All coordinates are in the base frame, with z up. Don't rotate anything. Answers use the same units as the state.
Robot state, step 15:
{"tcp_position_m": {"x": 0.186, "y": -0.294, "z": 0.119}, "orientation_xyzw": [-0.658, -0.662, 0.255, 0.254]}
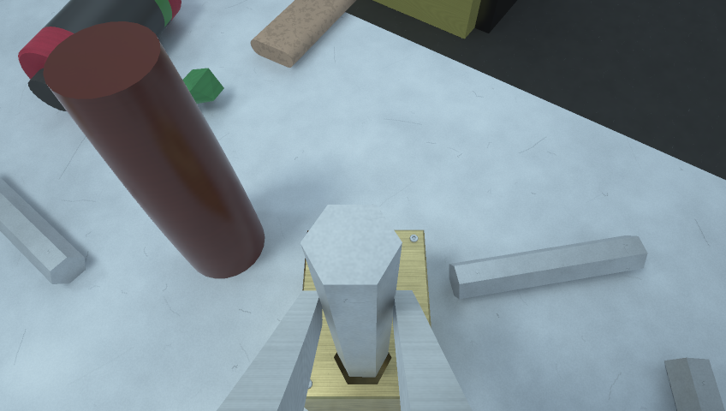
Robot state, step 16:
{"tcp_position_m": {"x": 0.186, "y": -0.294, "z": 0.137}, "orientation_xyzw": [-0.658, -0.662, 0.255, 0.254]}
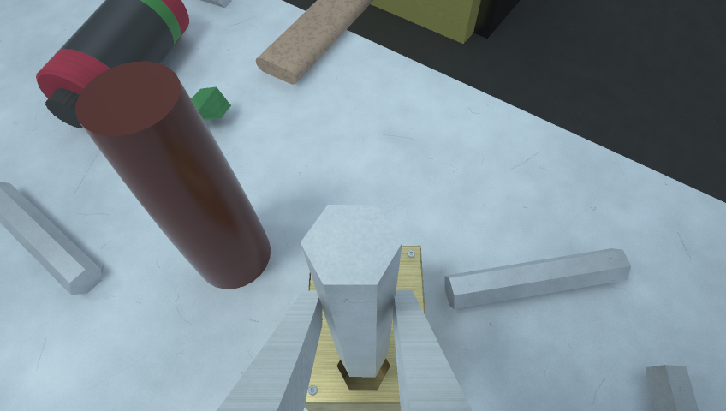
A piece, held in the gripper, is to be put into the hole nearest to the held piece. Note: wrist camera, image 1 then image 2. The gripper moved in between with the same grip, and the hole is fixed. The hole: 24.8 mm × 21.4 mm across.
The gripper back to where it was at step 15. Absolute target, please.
{"x": 0.186, "y": -0.294, "z": 0.119}
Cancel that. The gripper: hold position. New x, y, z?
{"x": 0.186, "y": -0.294, "z": 0.137}
